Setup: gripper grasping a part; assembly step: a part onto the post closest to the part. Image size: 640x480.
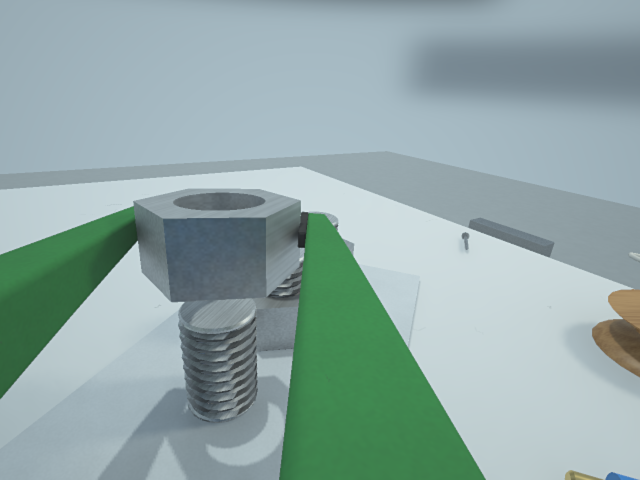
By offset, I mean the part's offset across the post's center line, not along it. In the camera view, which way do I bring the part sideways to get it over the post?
To the left

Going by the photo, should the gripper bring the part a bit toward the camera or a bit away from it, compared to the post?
A bit away from the camera, 1 mm.

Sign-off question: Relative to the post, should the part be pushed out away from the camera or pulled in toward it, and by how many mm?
Out away from the camera, 1 mm

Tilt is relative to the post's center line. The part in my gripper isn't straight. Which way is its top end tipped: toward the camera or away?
Away from the camera.

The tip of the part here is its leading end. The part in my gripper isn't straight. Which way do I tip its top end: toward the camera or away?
Toward the camera.

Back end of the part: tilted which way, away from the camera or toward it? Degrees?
Away from the camera, 5°
